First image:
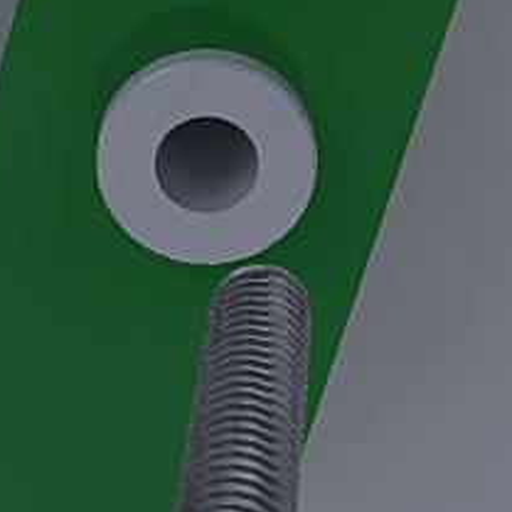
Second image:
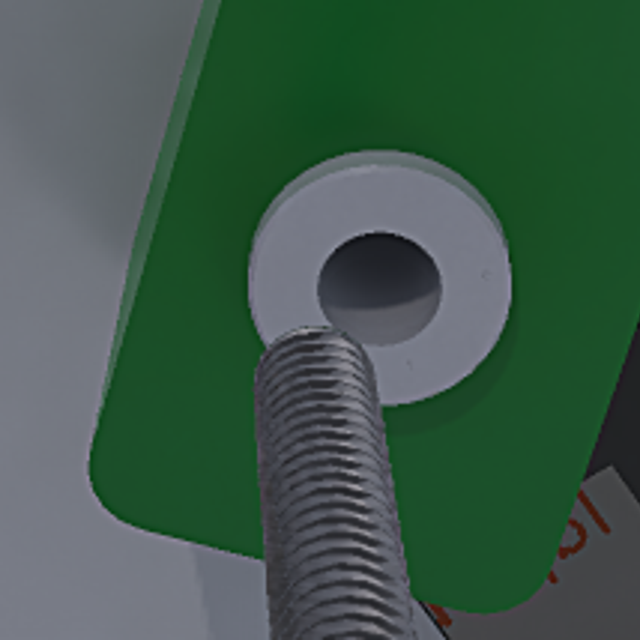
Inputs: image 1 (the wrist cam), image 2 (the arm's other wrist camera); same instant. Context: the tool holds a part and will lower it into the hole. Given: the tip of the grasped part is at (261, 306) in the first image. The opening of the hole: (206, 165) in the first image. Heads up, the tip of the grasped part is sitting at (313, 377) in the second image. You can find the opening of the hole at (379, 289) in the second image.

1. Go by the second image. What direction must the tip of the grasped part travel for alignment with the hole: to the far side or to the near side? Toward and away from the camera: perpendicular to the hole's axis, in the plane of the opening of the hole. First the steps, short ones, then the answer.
The second image: leading end at (313, 377), hole at (379, 289)
The first image: leading end at (261, 306), hole at (206, 165)
Let g be the gap along the axis, d the offset away from the second image's camera, and s the offset to the right in the second image
s ≈ -4.4 mm
In the second image it looks 5.6 mm out along the axis: 0.44 g + 0.9 d + 0.02 s = 5.6
In the first image it looks 11.0 mm out along the axis: 0.39 g - 0.92 d - 0.01 s = 11.0
Solving: g = 20.0 mm, d = -3.4 mm
So: Far side

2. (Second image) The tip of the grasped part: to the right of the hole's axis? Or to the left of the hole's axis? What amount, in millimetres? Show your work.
Leading end at (313, 377), hole at (379, 289)
Gap along the axis ≈ 20.0 mm
Pushed straight in, it lands at (319, 245)
Its miss has a component of 60.9 px left
Scale that way ≈ 13.84 px/mm
Offset = 60.9 / 13.84 = 4.4 mm
So: Left, 4.4 mm
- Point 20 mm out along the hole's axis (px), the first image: (205, 265)
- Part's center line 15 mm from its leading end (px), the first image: (249, 401)
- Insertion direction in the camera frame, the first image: [0.00, -0.27, 0.96]
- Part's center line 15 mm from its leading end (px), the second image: (327, 500)
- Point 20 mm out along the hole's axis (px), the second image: (380, 426)
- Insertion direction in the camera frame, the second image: [0.00, -0.27, 0.96]
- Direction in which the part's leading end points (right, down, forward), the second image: [-0.08, -0.28, 0.96]
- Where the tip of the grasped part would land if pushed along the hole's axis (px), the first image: (256, 202)
